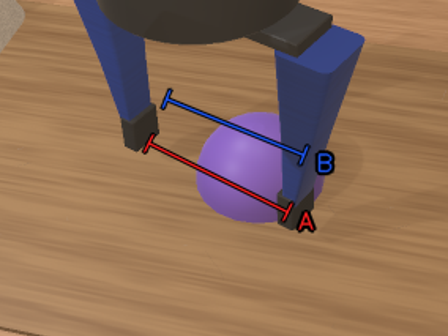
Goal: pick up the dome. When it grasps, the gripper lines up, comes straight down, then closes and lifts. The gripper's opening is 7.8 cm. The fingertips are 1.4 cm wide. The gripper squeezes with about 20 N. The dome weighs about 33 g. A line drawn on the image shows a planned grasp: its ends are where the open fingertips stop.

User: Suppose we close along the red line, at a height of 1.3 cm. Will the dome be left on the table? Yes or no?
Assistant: Yes
